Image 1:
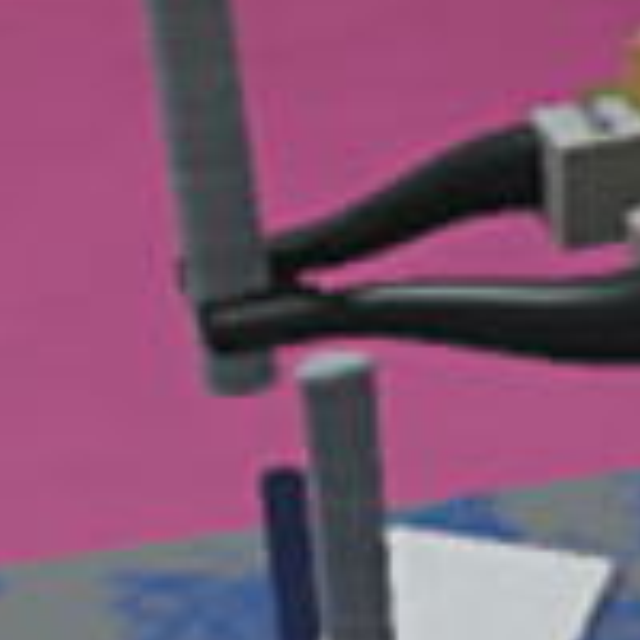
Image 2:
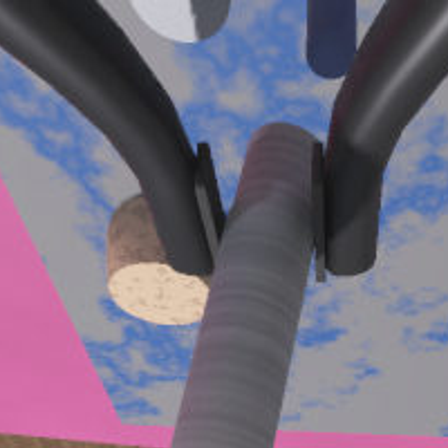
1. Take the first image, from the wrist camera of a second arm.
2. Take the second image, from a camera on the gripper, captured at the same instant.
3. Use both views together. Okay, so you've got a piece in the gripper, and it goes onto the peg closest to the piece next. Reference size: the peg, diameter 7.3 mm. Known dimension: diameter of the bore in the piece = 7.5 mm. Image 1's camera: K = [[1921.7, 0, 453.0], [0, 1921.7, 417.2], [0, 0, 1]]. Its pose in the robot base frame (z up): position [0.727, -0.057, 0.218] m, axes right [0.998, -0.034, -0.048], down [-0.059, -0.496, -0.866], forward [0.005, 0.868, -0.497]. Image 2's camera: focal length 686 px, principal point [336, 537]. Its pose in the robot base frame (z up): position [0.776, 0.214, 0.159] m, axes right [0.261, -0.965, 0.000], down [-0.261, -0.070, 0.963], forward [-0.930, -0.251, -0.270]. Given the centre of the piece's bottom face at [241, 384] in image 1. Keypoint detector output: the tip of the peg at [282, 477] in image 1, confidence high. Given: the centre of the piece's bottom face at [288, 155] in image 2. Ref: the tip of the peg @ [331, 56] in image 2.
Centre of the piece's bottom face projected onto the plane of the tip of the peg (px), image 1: [251, 462]
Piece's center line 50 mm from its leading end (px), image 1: [194, 54]
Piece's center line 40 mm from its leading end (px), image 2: [231, 407]
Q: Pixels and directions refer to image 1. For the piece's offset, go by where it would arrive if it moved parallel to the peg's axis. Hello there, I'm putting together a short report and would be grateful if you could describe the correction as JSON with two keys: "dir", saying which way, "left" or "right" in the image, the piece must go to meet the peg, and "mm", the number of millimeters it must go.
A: {"dir": "right", "mm": 4.5}
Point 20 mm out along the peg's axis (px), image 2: [331, 170]
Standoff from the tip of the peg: 13.9 mm
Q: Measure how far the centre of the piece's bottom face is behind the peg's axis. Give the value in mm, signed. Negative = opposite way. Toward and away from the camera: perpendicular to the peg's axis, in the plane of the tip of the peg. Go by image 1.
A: 5.5
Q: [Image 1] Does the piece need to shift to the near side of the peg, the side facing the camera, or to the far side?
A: near
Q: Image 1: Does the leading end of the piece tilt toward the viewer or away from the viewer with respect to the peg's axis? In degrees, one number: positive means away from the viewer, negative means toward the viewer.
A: -9
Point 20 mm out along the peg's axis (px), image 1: [270, 362]
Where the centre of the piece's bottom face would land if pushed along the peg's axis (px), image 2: [290, 79]
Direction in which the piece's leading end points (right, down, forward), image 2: [0.16, -0.95, 0.27]
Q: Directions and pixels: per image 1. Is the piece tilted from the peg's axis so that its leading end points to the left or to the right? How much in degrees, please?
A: Right, 1 degree
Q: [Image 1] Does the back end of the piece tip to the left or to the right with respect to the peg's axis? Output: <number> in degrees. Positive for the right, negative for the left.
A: -1
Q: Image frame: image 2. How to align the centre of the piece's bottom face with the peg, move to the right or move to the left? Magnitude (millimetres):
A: Right, 6.0 mm
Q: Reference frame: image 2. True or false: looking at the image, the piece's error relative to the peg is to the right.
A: False
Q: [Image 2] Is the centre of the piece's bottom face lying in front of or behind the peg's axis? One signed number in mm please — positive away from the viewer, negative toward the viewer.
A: 3.9
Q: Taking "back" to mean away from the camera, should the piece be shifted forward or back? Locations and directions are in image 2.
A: forward
